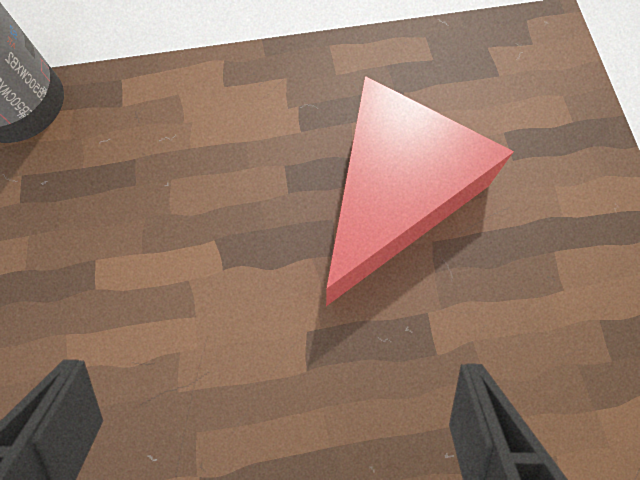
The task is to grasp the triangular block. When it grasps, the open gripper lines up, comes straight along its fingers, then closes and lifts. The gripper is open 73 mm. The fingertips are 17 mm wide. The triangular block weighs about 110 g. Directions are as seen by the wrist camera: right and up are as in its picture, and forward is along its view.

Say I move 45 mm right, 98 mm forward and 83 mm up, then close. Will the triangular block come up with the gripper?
No

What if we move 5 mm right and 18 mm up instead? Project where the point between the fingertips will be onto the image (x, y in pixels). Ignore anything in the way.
(297, 306)

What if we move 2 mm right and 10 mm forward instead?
(286, 379)

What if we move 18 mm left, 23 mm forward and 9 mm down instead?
(211, 399)

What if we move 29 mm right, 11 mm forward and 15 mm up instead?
(407, 313)

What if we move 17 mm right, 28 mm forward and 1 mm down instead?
(348, 364)

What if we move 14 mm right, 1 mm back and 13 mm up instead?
(343, 328)

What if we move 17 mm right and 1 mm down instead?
(359, 396)
